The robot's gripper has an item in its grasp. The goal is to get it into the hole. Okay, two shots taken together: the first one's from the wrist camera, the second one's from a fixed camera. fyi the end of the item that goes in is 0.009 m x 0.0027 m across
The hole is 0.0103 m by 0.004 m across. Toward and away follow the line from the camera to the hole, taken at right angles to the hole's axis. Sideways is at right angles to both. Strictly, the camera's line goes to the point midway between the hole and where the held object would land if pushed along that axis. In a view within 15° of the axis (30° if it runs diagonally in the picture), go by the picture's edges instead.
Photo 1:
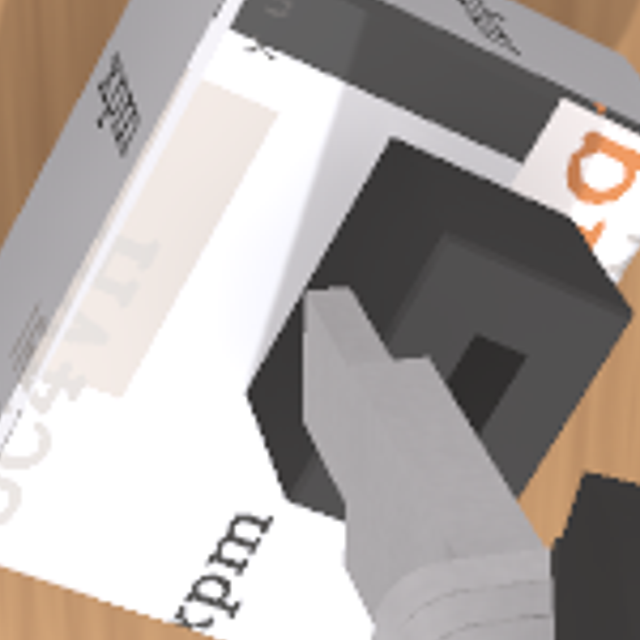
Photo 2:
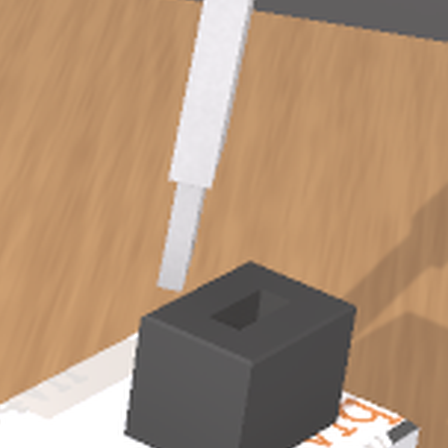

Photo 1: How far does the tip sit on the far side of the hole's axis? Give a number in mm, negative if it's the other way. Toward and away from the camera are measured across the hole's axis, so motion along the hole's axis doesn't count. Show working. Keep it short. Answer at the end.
Photo 1: tip at (324,351), hole at (461,410)
Photo 2: tip at (174,272), hole at (250,309)
Let g be the gap along the axis, d the offset away from photo 1's camera, and s the offset to the right in photo 1
s ≈ -6.2 mm
In photo 1 it looks -7.1 mm out along the axis: 0.55 g + 0.84 d + 0.03 s = -7.1
In photo 2 it looks 2.7 mm out along the axis: 0.9 g - 0.41 d + 0.16 s = 2.7
Solving: g = 0.3 mm, d = -8.4 mm
Answer: -8.4
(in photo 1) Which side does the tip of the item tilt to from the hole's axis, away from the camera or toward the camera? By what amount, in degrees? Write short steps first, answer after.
Tip at (324,351)
30 mm back along its center line: (468,614)
If it were straight, that would be at (441,619)
The difference has a component of 7.9 px away from the camera
At about 15.17 px/mm, that's 7.9 / 15.17 = 0.5 mm
Its tail end leans asin(0.5 / 30) = 1° that way, so its tip points toward the camera
Answer: Toward, 1°
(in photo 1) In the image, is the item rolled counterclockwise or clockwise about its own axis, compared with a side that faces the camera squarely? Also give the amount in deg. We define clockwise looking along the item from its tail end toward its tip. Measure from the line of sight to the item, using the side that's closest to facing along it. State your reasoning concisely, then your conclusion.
Across its tip, its midline runs from (303,353) to (344,349)
Square to the camera, that would run from (305,361) to (342,341)
So it's rolled about 26° clockwise
Answer: Clockwise, 26°
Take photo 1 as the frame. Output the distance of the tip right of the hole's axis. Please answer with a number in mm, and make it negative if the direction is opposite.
-6.2
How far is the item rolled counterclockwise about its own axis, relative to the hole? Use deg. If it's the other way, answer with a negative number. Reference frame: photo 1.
28
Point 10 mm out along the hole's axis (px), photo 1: (502,491)
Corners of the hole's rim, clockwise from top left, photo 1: (475,333), (528,355), (448,485), (395,465)
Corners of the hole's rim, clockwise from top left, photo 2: (208,316), (261,288), (292,301), (239,330)
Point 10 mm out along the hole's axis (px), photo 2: (263,226)
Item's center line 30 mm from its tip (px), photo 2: (224,24)
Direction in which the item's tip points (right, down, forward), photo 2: [-0.17, 0.90, 0.40]
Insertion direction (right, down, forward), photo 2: [-0.13, 0.91, 0.40]
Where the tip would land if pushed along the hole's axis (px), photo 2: (174,274)
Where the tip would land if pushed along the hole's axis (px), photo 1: (323,350)
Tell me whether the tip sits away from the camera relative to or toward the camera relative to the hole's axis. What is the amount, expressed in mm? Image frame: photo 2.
Away, 5.7 mm
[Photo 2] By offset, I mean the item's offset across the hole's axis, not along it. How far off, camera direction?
5.7 mm too far from the camera.
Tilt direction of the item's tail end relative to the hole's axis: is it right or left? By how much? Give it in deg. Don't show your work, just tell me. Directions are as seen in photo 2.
Right, 3°
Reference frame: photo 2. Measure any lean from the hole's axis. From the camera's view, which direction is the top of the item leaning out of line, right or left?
Right
